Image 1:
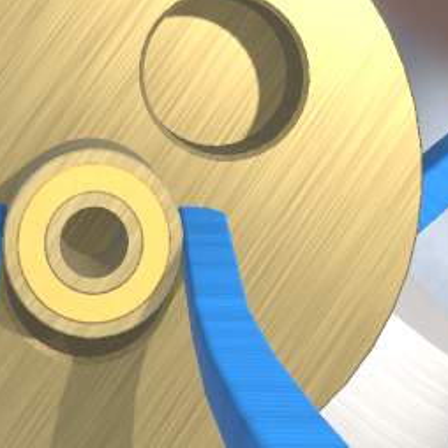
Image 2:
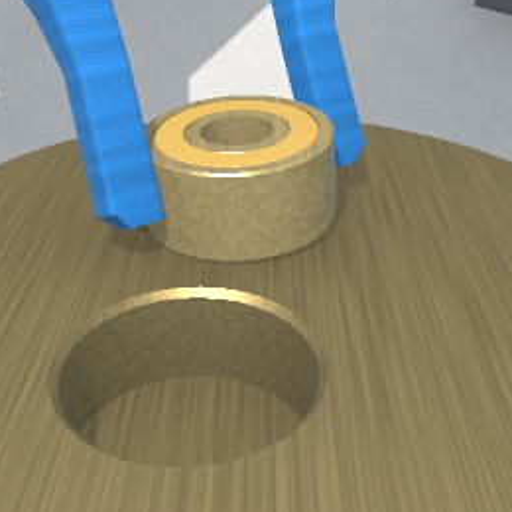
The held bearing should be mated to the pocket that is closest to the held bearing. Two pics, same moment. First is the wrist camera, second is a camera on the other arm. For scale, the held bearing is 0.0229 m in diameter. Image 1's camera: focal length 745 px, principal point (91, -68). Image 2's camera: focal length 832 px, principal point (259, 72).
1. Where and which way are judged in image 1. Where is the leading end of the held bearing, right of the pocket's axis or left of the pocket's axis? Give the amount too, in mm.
0.3 mm right

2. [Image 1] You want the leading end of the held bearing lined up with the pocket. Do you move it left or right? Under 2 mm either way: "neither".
neither
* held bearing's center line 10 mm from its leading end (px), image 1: (93, 241)

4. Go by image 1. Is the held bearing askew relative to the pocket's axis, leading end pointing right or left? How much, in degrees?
4° left
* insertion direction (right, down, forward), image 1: [0.00, 0.14, 0.99]
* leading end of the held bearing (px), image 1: (89, 221)
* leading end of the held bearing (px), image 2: (241, 208)
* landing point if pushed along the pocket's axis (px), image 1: (89, 219)
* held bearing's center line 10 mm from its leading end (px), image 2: (236, 133)
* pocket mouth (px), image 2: (213, 195)
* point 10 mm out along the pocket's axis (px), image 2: (212, 122)

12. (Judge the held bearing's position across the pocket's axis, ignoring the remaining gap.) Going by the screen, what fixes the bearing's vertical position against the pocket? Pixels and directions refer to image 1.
Bring it lower

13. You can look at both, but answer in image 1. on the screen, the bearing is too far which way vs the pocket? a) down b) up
b
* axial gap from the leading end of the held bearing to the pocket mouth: 1.1 mm

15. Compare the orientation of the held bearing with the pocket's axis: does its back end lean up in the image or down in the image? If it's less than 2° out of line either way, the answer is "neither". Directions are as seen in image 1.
neither

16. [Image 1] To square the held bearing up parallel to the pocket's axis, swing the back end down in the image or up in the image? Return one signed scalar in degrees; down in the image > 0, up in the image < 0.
0
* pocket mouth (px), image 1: (86, 271)
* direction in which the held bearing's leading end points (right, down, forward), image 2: [0.05, 0.94, 0.34]
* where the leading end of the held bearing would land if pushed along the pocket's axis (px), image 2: (241, 216)

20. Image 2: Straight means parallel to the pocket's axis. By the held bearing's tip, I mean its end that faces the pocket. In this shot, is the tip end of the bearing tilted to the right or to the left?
It's tilted to the right.

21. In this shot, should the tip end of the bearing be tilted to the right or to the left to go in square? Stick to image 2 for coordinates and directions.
It should be tilted to the left.
